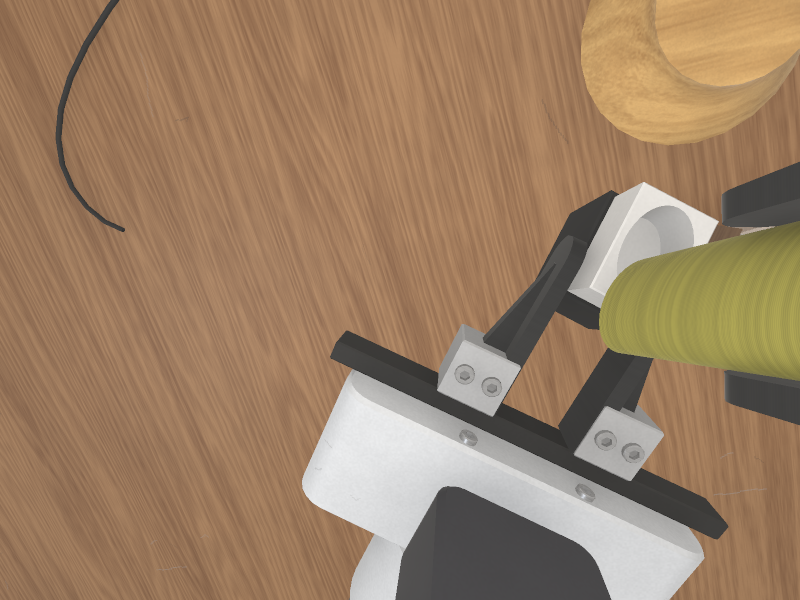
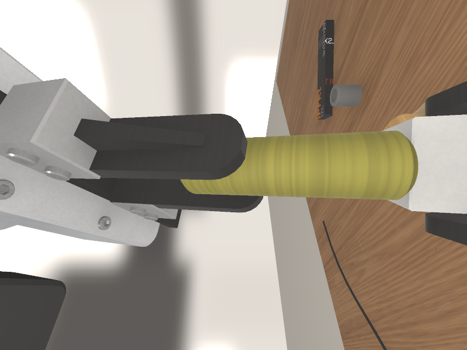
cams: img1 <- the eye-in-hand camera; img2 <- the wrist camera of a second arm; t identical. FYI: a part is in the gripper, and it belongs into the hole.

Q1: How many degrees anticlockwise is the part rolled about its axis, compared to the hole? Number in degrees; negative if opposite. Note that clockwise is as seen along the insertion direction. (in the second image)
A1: -3

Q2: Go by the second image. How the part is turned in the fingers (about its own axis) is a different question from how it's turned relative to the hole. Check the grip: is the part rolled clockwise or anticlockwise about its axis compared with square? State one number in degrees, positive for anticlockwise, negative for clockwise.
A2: -30

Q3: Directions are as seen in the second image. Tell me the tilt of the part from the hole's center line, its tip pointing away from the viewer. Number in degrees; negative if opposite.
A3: -1

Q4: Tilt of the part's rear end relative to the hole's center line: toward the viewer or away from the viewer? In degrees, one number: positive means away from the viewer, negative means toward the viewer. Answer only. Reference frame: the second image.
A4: 1

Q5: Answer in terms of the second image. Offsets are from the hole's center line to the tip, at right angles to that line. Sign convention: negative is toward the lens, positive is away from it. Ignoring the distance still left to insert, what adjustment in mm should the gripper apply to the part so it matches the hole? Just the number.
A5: 14

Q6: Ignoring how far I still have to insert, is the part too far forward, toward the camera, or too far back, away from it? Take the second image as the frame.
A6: It's too far forward.

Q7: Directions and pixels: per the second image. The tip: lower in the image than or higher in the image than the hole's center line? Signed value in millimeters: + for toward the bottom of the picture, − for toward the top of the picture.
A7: 0
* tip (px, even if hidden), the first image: (634, 305)
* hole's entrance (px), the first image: (655, 254)
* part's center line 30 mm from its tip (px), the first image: (749, 299)
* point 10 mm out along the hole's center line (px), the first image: (686, 247)
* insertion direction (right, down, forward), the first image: [-0.01, 0.03, 1.00]
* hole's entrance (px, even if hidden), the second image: (388, 164)
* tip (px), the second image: (397, 165)
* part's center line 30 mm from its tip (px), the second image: (260, 166)
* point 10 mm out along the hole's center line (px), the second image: (348, 163)
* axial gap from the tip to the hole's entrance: 2 mm
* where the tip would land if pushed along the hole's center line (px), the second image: (410, 165)
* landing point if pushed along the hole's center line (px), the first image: (628, 305)

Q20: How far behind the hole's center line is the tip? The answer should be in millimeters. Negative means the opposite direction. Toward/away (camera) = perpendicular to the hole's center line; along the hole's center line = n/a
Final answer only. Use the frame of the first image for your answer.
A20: -8

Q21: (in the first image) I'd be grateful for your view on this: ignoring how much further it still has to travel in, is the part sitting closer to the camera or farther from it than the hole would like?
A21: closer

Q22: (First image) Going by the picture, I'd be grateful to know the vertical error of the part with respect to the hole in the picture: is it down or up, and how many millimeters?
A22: Down, 11 mm

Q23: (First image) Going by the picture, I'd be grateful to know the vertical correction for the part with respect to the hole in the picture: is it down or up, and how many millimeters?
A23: Up, 11 mm
